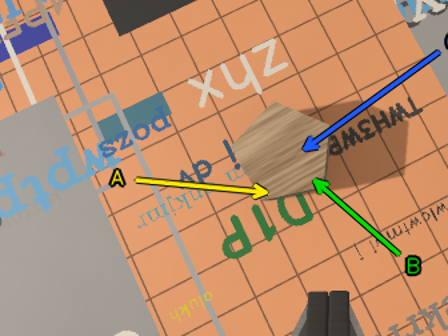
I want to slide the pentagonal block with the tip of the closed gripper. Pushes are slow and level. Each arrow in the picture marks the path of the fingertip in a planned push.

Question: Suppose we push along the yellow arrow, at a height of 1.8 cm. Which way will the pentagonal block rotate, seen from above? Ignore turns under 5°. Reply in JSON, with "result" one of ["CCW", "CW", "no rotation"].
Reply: {"result": "CCW"}
